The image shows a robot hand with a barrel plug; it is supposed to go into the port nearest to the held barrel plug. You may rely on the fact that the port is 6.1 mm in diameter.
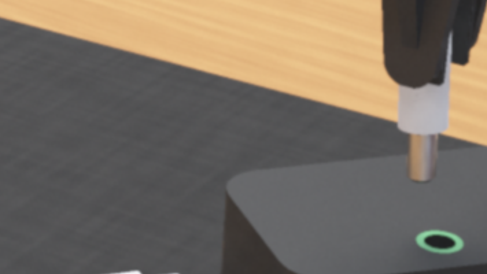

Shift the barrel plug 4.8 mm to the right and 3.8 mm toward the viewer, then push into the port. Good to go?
Not yet. Tilt the barrel plug's top 4.2° to the right and 4.1° toward the viewer, pivoting on its tip. Then make that move, and slide it straight in.
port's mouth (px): (439, 241)
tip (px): (421, 179)
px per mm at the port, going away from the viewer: 2.4
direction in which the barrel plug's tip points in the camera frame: [0.07, 0.93, 0.36]
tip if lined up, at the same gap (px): (445, 190)
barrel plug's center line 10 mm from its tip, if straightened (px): (426, 132)
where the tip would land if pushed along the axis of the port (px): (415, 230)
